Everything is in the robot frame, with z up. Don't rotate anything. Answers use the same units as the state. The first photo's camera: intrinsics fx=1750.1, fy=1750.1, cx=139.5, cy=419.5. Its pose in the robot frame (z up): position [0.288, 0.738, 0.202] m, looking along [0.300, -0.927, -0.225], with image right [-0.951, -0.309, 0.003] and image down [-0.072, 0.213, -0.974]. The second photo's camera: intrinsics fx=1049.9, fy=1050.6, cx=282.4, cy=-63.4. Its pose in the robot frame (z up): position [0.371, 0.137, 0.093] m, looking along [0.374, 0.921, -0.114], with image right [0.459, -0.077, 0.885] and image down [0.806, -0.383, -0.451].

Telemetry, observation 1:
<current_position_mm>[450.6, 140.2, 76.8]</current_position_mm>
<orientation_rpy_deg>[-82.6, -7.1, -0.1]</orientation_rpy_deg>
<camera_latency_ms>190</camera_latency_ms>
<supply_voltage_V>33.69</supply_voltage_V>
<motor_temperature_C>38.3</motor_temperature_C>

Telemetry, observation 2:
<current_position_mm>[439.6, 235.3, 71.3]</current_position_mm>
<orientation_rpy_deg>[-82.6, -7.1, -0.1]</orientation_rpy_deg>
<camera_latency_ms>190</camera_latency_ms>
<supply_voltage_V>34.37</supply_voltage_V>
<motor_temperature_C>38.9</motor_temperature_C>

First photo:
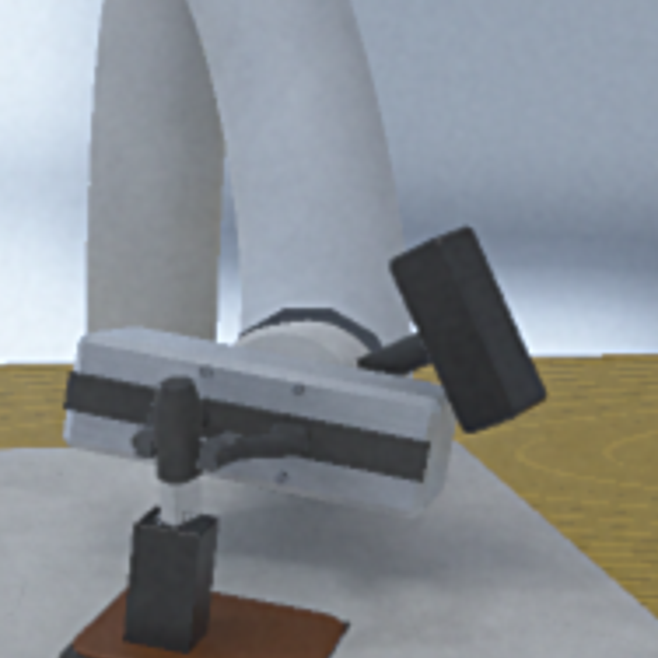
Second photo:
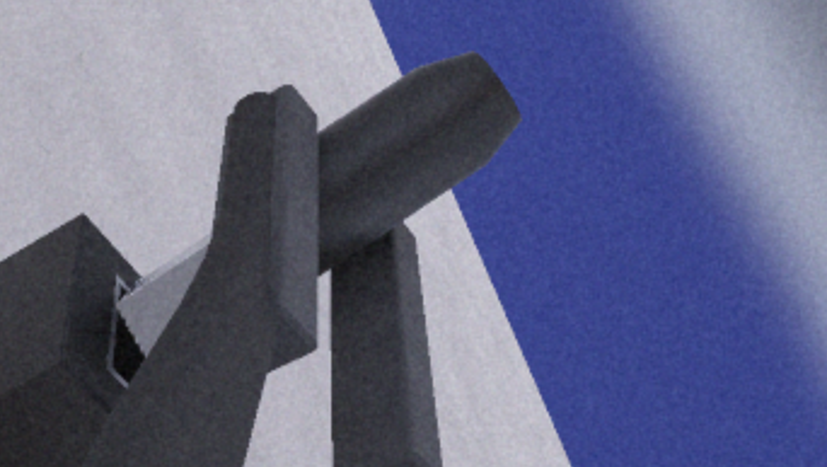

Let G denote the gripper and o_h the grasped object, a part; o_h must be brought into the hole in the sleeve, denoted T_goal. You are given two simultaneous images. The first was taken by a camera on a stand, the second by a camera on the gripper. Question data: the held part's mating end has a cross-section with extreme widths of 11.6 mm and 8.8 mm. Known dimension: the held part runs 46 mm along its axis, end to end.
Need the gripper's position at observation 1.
[450.6, 140.2, 76.8]

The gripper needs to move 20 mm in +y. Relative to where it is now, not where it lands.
[0.0, 20.0, 0.0]
